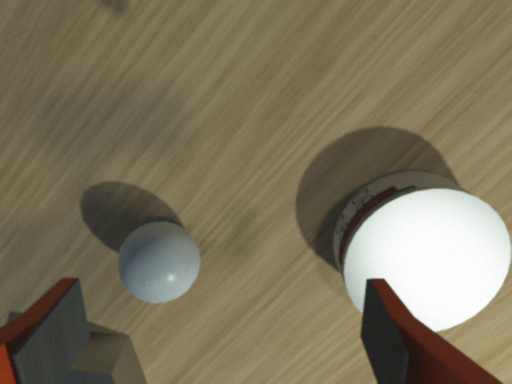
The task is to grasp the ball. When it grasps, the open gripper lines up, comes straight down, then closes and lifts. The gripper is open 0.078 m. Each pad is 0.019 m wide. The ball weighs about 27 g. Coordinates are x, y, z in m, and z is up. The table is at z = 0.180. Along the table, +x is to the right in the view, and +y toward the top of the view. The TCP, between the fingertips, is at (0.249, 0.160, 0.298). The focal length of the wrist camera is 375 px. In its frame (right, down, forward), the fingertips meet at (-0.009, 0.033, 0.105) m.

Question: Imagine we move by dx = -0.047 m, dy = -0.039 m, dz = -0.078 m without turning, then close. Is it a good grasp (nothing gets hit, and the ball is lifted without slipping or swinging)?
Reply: No
